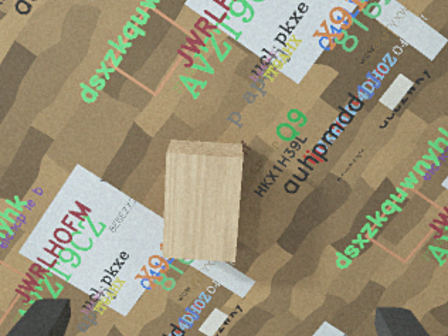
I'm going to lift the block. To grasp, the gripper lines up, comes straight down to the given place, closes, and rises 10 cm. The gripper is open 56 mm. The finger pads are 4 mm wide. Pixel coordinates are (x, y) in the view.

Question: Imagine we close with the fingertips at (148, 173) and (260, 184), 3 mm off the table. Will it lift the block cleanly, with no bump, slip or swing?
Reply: Yes.
